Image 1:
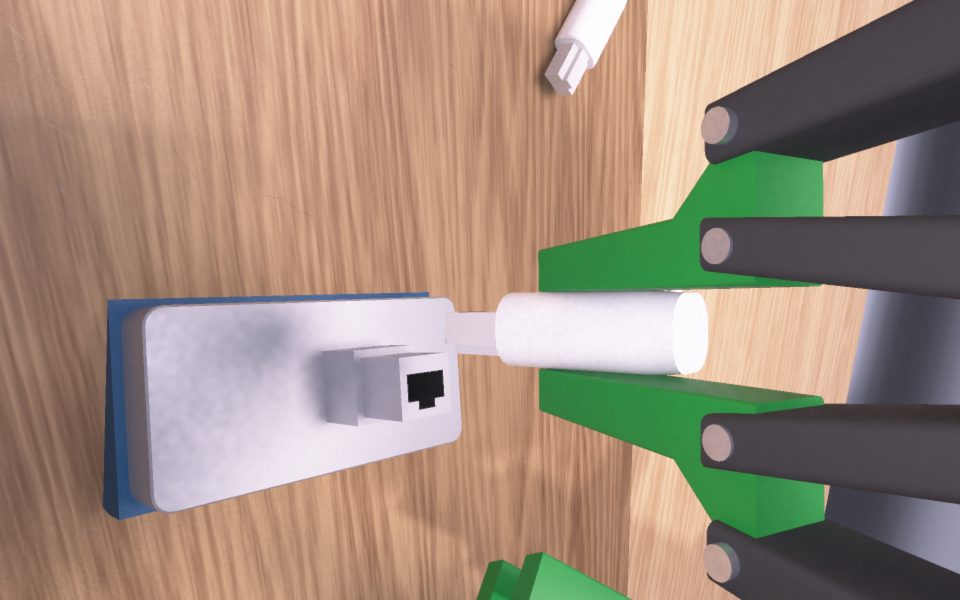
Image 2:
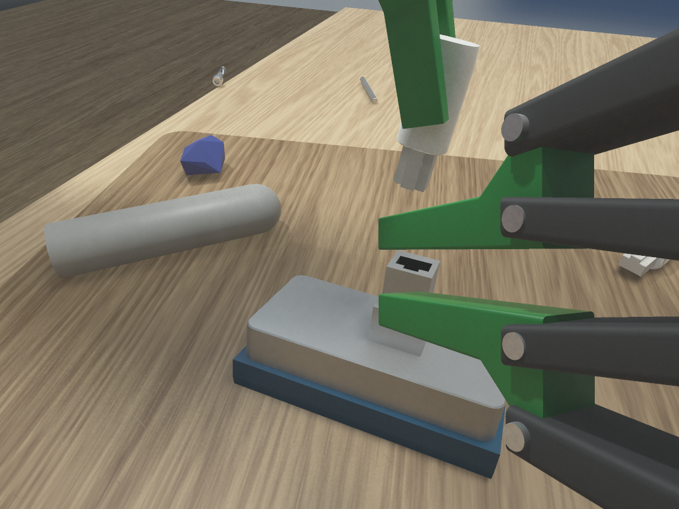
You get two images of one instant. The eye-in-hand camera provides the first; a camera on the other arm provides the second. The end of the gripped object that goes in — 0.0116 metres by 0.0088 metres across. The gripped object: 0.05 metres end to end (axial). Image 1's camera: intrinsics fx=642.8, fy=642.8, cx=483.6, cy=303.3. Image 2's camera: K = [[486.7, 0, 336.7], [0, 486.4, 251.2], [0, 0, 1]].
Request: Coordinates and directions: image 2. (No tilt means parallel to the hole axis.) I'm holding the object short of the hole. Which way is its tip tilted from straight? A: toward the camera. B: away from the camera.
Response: B

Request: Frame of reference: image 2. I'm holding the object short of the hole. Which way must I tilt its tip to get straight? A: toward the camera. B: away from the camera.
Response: A

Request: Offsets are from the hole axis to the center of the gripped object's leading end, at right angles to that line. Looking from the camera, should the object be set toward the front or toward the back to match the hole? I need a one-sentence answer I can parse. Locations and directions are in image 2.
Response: It should be set toward the front.

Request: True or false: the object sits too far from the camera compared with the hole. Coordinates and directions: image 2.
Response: True

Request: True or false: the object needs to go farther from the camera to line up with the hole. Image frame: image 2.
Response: False

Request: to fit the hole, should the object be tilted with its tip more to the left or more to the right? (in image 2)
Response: right

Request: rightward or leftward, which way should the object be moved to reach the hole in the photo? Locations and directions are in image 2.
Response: rightward
